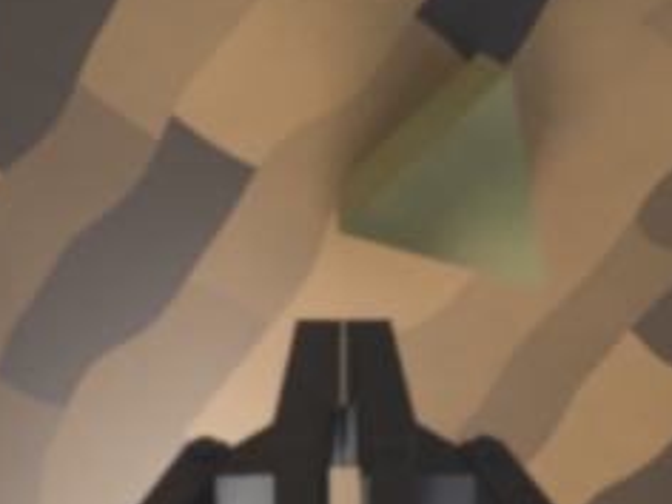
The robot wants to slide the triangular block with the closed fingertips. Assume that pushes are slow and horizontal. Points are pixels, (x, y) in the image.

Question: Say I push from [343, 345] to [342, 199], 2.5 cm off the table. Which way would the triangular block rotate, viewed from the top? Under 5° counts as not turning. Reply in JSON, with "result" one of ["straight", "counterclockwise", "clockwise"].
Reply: {"result": "clockwise"}
